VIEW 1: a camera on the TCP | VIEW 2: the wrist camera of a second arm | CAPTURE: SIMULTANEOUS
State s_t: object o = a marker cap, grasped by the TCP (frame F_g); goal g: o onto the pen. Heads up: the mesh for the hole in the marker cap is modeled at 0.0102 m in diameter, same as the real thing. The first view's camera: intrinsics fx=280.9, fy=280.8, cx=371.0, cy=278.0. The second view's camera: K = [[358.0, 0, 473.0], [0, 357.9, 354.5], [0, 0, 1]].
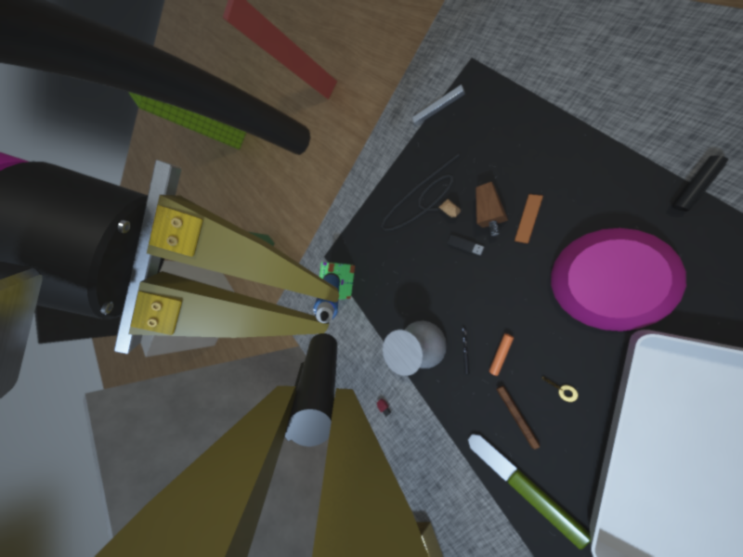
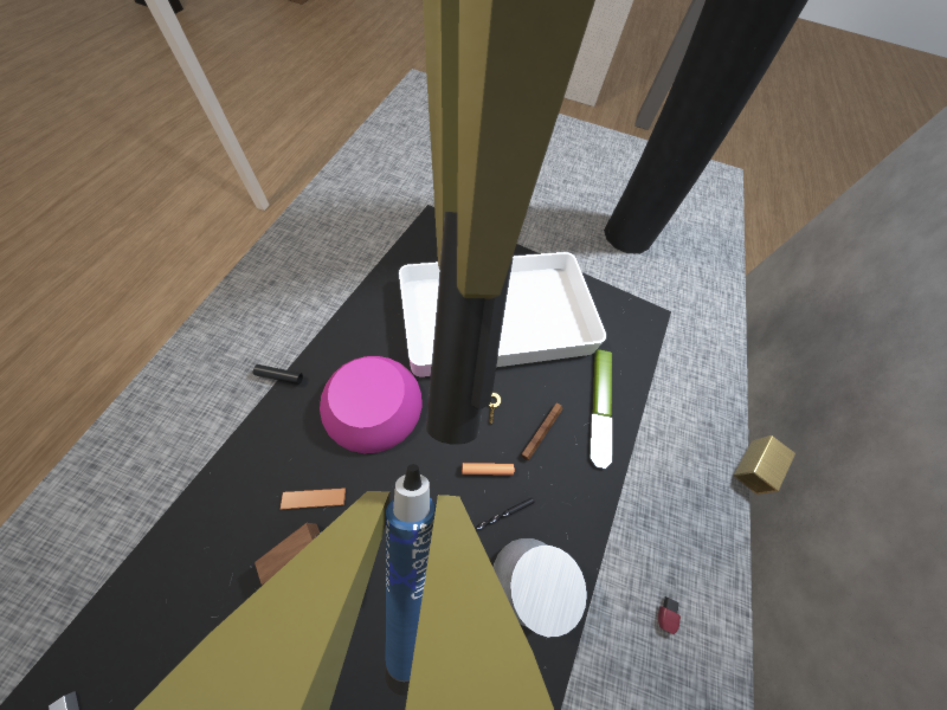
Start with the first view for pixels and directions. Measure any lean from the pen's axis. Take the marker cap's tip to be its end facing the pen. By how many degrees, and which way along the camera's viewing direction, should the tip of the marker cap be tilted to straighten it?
2° away from the camera
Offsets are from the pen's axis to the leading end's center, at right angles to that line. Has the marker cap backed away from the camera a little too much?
Yes
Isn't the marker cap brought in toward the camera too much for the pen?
No
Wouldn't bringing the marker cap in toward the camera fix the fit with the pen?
Yes
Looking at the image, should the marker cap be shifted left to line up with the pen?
Yes
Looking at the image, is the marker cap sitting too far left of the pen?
No
